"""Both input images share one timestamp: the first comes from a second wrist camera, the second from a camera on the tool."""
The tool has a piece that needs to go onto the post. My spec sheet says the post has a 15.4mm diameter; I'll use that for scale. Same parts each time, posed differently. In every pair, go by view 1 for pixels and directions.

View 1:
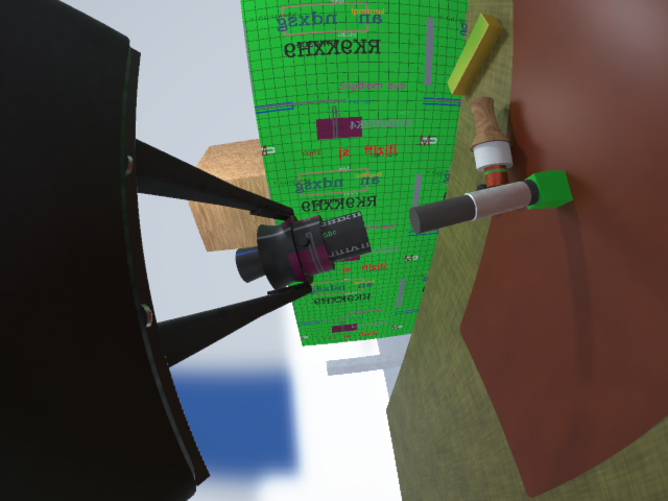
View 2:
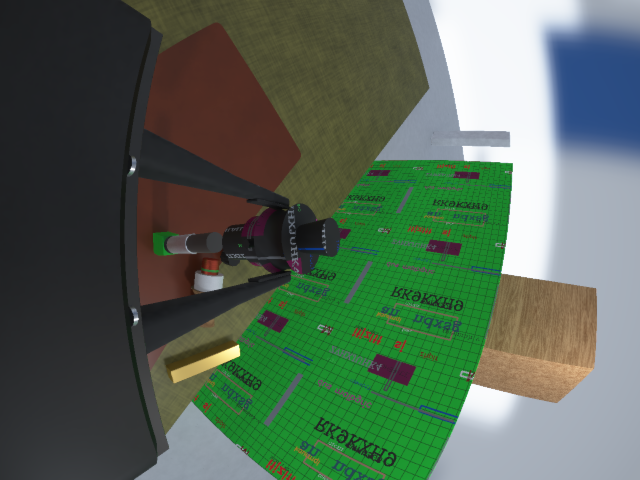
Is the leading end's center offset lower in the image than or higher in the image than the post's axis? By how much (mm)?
Higher, 1.0 mm
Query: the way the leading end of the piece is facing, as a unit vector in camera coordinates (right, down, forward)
[0.96, -0.27, -0.10]

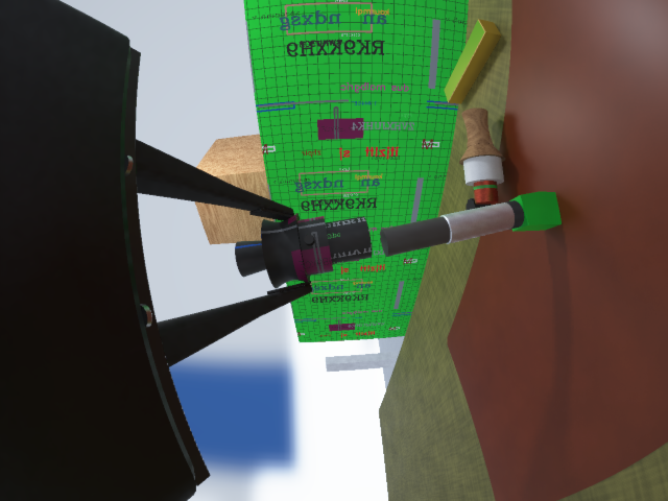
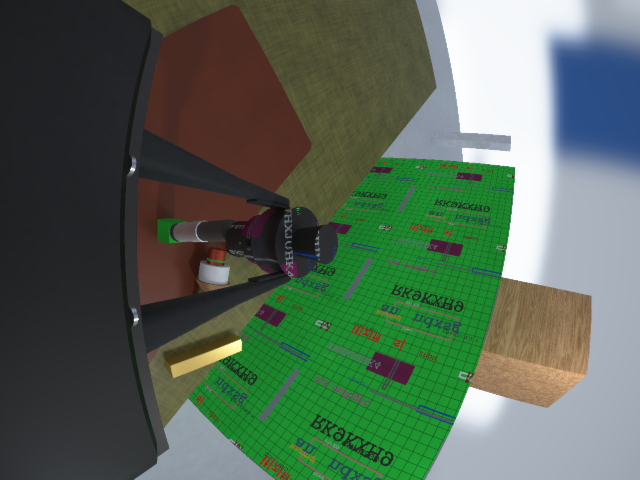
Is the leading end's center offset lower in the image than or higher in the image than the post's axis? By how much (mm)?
Higher, 5.1 mm
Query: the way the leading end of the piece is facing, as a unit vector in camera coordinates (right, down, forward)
[0.98, -0.17, 0.00]

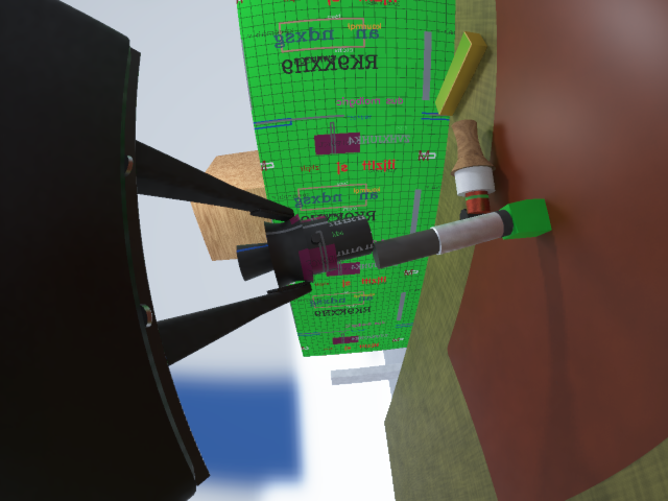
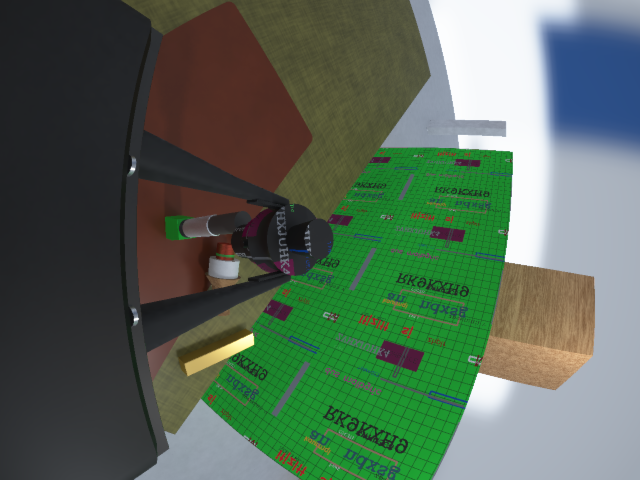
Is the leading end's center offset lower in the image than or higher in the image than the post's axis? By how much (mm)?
Higher, 13.3 mm
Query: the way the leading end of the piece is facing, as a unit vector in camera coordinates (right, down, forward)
[0.96, -0.23, 0.15]

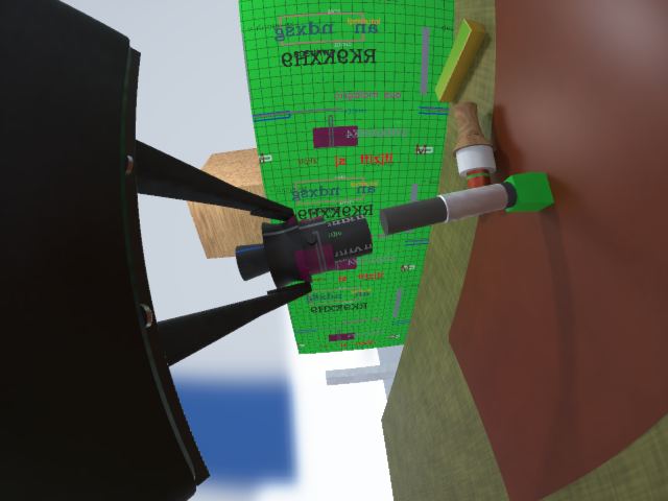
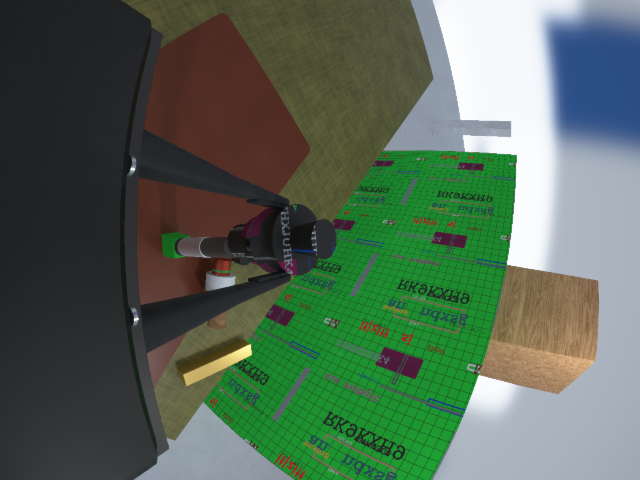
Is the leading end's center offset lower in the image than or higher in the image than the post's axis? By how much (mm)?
Lower, 4.1 mm
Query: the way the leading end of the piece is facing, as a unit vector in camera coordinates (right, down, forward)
[0.97, -0.23, 0.06]

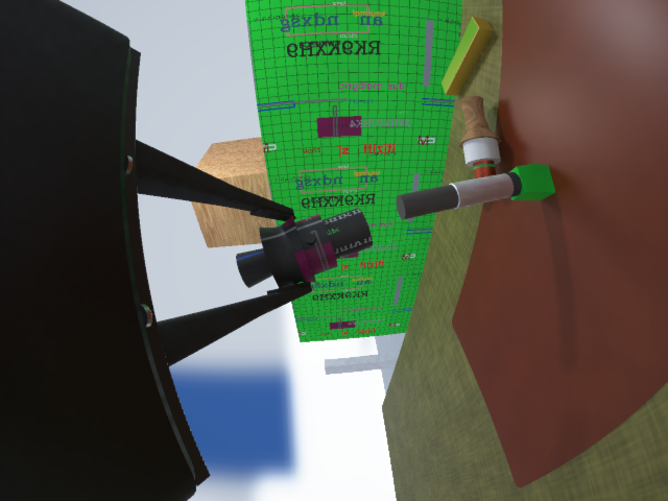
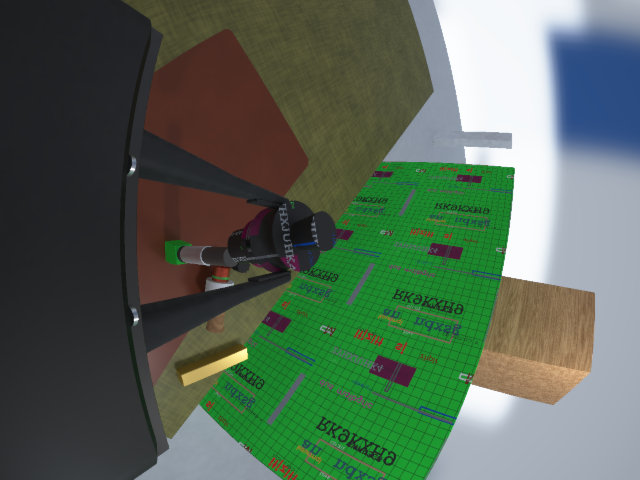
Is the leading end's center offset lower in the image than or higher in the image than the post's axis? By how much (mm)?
Lower, 6.7 mm
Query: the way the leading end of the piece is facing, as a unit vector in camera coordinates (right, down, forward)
[0.94, -0.34, 0.06]
